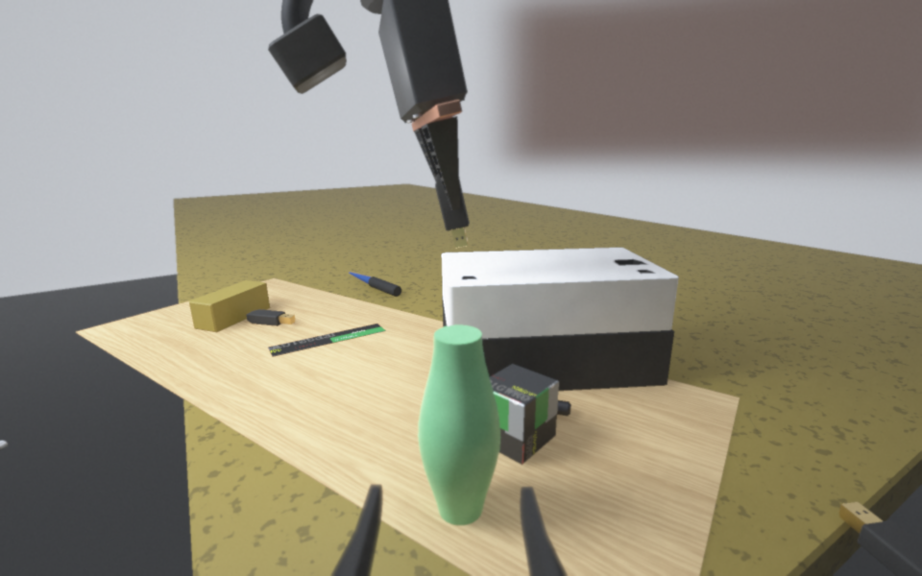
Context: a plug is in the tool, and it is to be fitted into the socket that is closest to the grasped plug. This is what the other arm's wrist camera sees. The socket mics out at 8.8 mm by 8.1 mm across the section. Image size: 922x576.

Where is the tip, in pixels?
(462, 245)

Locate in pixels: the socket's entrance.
(468, 277)

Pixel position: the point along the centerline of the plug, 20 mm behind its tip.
(455, 215)

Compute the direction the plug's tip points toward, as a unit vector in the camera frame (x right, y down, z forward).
[0.23, 0.93, 0.30]

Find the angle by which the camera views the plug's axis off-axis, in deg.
77 degrees

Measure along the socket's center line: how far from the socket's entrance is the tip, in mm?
20.8 mm

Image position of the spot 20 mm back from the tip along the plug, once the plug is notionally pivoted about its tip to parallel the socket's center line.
(461, 214)

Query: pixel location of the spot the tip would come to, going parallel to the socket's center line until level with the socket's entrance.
(462, 277)

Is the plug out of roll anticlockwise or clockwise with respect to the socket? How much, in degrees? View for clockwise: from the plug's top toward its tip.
Unclear from this view: probably between 18 degrees clockwise and 20 degrees anticlockwise. I'd look again from closer, or from another side.

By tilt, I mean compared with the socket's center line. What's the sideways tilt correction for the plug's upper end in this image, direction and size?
Right, 12°

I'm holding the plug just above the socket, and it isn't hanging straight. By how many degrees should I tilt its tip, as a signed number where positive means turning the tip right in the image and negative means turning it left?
-12°

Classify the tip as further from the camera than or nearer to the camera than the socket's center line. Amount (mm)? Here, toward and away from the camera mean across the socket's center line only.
Can't tell exactly from this view: somewhere between 3.0 mm nearer and 7.0 mm further. A closer look or another angle would help.

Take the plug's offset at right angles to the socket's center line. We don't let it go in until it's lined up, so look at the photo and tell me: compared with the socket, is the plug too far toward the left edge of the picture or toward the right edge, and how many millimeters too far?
Toward the left edge, 4.1 mm

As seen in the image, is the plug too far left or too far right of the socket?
Too far left
